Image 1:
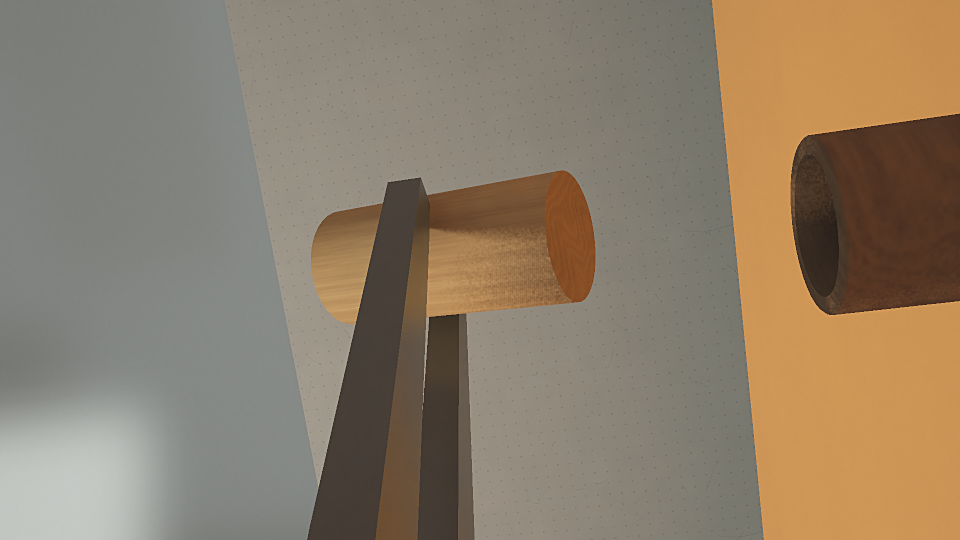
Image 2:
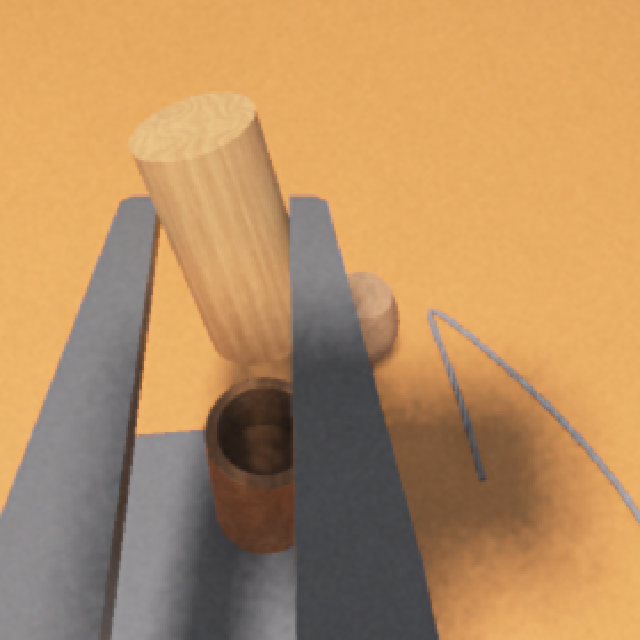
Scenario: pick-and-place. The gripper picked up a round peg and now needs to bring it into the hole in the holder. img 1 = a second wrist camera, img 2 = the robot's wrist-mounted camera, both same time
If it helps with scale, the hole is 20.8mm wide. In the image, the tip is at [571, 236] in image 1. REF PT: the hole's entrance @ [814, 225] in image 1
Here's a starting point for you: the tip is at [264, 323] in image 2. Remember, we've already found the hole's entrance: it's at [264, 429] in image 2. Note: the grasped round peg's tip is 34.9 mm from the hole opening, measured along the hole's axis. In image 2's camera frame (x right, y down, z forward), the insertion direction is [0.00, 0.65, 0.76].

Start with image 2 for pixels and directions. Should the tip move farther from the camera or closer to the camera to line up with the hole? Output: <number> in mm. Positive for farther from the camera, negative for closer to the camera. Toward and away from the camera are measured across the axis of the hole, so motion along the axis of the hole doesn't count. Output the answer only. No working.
-3.9
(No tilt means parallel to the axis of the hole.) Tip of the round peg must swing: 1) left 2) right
1
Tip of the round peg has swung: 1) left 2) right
2
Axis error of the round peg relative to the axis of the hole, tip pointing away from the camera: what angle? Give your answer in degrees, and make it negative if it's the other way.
-14
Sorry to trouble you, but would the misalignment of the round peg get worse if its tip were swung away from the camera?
No
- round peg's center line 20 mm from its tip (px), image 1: [459, 251]
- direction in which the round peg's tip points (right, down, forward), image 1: [0.88, -0.11, -0.47]
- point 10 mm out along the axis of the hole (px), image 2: [264, 407]
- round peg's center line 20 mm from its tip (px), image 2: [233, 240]
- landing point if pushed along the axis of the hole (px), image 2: [265, 413]
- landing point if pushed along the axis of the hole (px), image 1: [807, 205]
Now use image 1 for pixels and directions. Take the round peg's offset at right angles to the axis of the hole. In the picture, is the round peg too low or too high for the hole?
It's too high in the picture.
